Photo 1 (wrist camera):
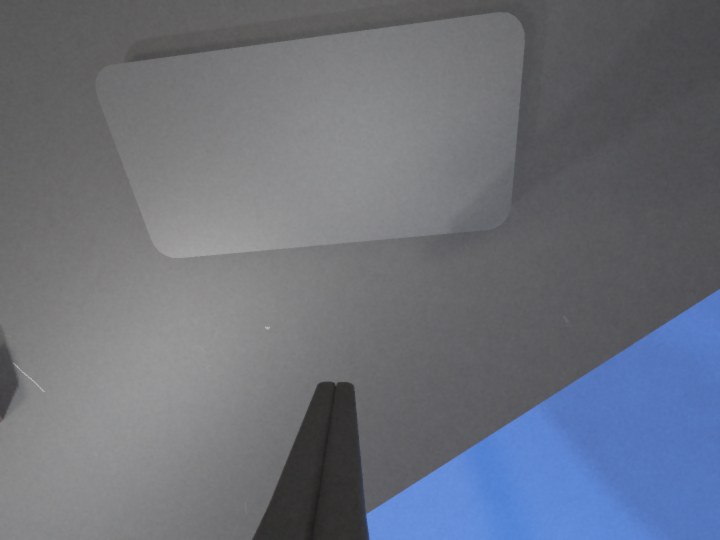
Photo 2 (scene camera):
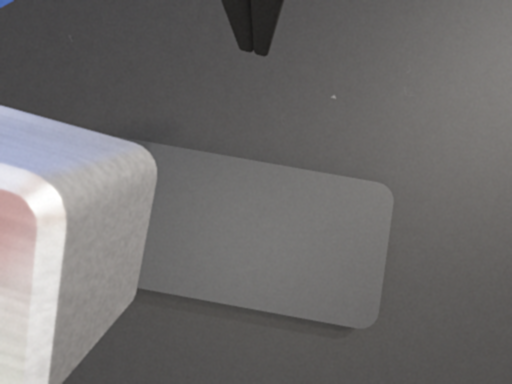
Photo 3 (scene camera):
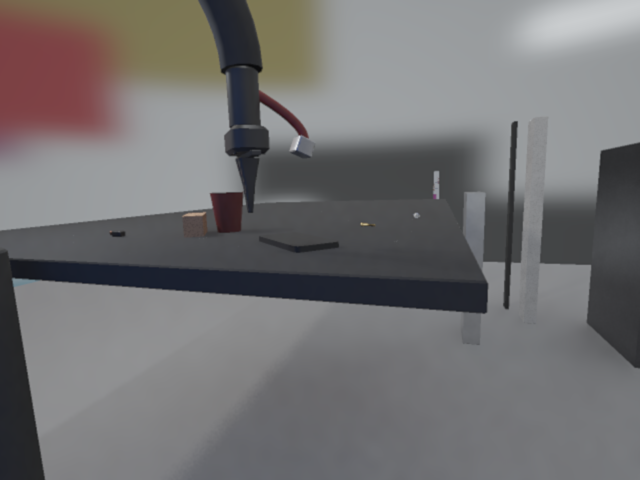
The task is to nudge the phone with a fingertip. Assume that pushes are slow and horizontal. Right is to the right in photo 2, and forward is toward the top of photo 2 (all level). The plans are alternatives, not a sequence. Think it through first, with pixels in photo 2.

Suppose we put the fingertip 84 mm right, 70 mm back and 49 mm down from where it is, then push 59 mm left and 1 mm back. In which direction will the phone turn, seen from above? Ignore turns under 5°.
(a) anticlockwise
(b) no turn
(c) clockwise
Center of mass: [236, 230]
Path: [423, 229] to [305, 230]
Looking along the push, its line passes 1 mm left of the center of mass.
That leaves almost no lever to turn it.
Answer: b

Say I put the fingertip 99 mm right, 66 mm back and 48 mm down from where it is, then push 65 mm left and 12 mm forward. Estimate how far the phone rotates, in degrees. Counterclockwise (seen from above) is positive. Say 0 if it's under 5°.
Center of mass: [236, 230]
Path: [451, 221] to [320, 198]
Looking along the push, its line passes 23 mm right of the center of mass.
Pushing on the right turns it counterclockwise.
Answer: 8

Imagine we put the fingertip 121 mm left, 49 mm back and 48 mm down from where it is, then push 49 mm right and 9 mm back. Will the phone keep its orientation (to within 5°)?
Center of mass: [236, 230]
Path: [15, 188] to [112, 205]
Looking along the push, its line passes 1 mm left of the center of mass.
That leaves almost no lever to turn it.
Answer: Yes

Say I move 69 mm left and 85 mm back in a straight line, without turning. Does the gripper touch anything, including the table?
Path of the gripper's tip: [254, 47] to [65, 268]
Height above the table: 53 mm to 53 mm
Nothing is in the way.
Answer: No

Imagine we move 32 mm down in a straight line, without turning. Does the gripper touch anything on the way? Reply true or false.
Path of the gripper's tip: [254, 47] to [254, 81]
Height above the table: 53 mm to 21 mm
Nothing is in the way.
Answer: false
